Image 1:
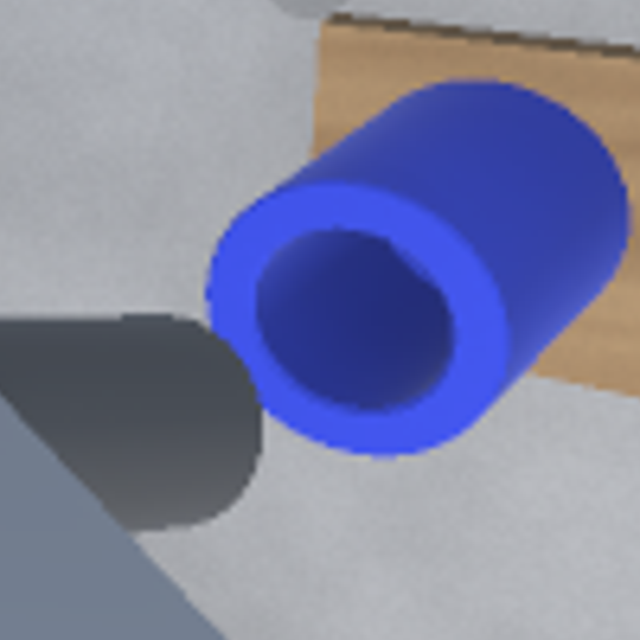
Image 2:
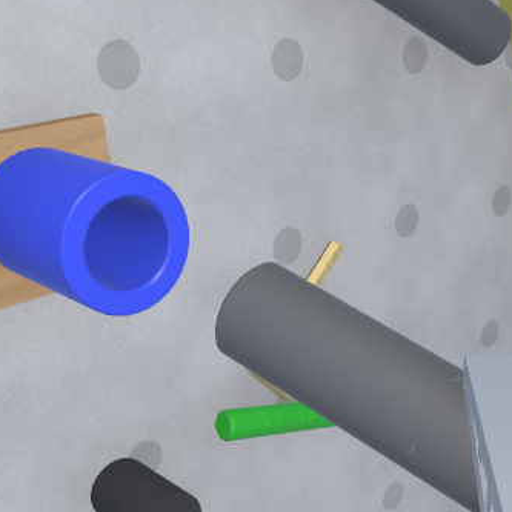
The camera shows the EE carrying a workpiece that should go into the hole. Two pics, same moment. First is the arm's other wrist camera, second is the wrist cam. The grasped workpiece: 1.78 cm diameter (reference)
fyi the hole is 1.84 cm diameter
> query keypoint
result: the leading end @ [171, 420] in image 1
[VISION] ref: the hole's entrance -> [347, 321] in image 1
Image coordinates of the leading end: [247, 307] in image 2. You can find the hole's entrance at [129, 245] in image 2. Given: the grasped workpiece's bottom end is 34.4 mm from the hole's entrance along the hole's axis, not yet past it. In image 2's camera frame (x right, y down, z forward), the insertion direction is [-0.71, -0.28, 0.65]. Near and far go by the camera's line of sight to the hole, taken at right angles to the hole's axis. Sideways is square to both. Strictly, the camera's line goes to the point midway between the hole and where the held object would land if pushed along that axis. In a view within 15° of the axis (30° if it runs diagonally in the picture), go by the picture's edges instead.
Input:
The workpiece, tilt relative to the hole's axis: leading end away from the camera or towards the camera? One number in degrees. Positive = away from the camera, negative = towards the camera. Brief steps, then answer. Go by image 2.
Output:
If it were straight, the workpiece would be seen about 42° from end-on
It's seen about 61° from end-on
Its rear end leans 61 - 42 = 19° away from the camera, so its leading end points towards the camera
So: -19

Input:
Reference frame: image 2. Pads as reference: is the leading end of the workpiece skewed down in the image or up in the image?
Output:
Up

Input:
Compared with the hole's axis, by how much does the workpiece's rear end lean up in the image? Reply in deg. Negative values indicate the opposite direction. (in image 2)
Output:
-9

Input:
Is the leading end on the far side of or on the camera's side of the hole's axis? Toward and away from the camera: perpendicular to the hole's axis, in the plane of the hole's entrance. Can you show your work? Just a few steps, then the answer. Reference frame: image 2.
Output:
Image 2: leading end at [247, 307], hole at [129, 245]
Image 1: leading end at [171, 420], hole at [347, 321]
Let g be the gap along the axis, d the offset away from image 2's camera, and s the offset downward in image 2
s ≈ 2.9 mm
In image 2 it looks 21.6 mm out along the axis: 0.56 g + 0.83 d - 0.01 s = 21.6
In image 1 it looks -3.2 mm across the axis (down is positive): -1.0 d - 0.08 s = -3.2
Solving: g = 34.2 mm, d = 3.0 mm
So: Far side
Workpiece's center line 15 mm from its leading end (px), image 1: [58, 428]
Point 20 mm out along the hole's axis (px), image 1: [255, 401]
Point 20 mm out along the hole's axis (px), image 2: [190, 268]
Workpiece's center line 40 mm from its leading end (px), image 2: [444, 426]
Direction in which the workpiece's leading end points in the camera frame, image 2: [-0.80, -0.48, 0.36]
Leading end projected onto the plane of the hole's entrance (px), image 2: [136, 264]
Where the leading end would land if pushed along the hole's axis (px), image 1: [340, 280]

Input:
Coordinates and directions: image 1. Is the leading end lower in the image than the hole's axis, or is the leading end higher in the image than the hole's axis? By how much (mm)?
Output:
Higher, 3.2 mm

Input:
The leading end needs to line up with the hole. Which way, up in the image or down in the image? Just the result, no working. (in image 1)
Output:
Down
